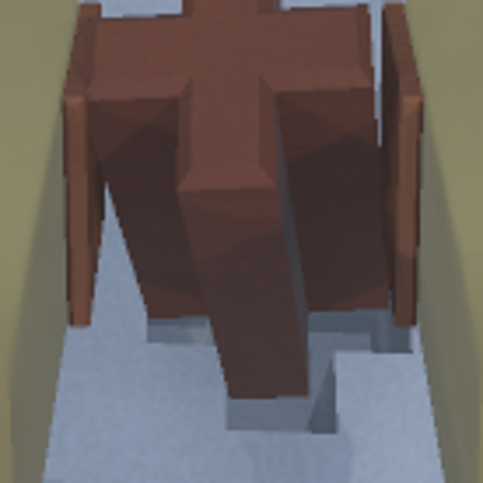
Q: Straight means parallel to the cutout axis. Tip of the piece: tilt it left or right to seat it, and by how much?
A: Left by 11°

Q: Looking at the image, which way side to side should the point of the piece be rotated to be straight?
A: Left

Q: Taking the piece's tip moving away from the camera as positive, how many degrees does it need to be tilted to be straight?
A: -3°

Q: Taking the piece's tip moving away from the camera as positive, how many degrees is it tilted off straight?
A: 3°

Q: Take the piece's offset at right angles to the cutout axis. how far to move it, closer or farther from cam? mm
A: farther, 1.5 mm

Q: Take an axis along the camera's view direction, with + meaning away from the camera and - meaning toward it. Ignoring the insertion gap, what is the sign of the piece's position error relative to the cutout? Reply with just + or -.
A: -

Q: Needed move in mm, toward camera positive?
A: -1.5 mm

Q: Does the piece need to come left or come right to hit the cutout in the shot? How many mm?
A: Right, 1.4 mm

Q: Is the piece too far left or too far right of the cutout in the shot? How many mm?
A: Left, 1.4 mm
